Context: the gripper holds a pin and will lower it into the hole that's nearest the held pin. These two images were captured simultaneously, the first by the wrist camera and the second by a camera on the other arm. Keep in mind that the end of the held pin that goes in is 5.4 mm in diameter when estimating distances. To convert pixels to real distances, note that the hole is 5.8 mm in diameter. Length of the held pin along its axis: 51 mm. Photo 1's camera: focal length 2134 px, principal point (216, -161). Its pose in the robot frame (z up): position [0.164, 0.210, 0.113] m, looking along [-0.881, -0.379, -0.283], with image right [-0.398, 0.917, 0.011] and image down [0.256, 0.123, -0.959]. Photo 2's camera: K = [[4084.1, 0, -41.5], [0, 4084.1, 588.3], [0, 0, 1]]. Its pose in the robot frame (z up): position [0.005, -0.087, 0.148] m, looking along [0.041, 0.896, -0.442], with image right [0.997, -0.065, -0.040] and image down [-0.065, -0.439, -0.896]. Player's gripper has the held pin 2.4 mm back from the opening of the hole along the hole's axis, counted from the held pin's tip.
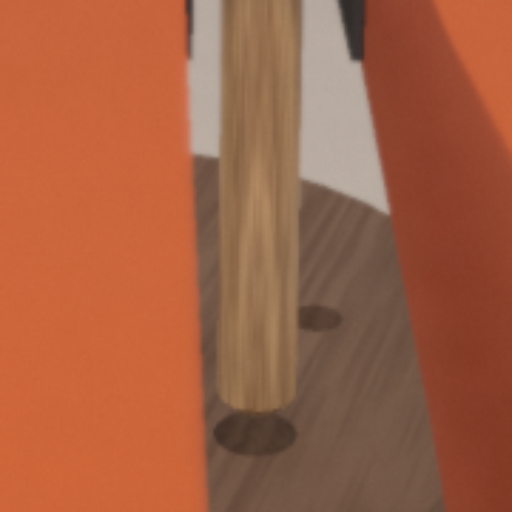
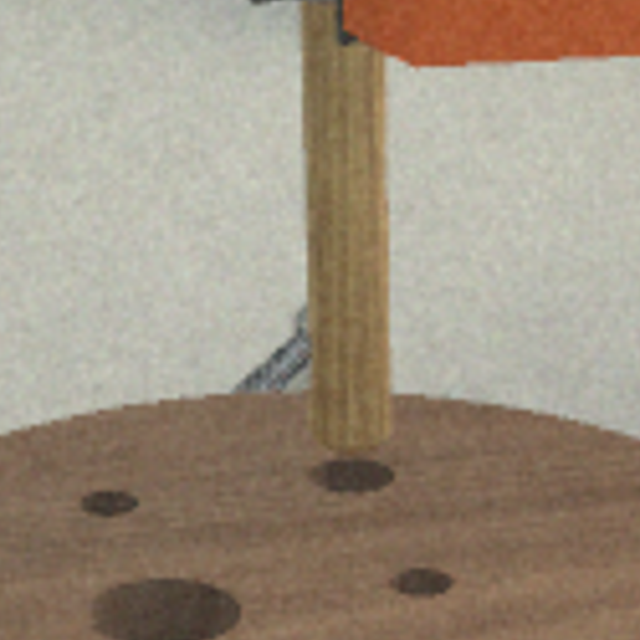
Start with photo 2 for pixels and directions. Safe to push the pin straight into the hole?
Yes. It's lined up and straight, so slide it straight in.
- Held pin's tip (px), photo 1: (256, 401)
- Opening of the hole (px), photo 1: (255, 433)
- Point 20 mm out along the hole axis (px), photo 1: (260, 168)
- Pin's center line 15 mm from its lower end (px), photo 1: (259, 200)
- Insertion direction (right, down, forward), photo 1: [-0.01, 0.96, 0.28]
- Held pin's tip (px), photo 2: (351, 442)
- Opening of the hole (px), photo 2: (352, 475)
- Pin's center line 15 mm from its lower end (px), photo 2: (347, 236)
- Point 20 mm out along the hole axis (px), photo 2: (353, 198)
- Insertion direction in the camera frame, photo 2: [0.04, 0.90, 0.44]
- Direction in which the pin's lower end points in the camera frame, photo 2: [0.06, 0.89, 0.46]
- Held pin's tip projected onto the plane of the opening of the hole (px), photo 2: (351, 475)
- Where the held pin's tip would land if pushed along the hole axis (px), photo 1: (256, 433)
